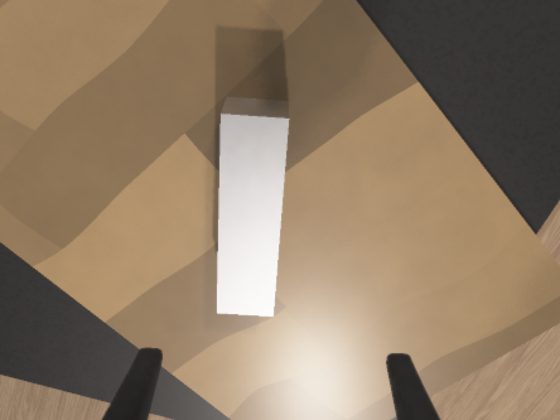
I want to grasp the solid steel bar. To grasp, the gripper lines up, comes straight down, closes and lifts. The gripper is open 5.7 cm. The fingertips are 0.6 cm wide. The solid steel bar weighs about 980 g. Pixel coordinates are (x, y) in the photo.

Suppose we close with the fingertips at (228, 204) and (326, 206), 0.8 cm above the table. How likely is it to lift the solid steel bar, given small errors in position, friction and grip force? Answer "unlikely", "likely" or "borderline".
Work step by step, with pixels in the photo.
Way in: a finger hits the solid steel bar at (218, 227).
Answer: unlikely
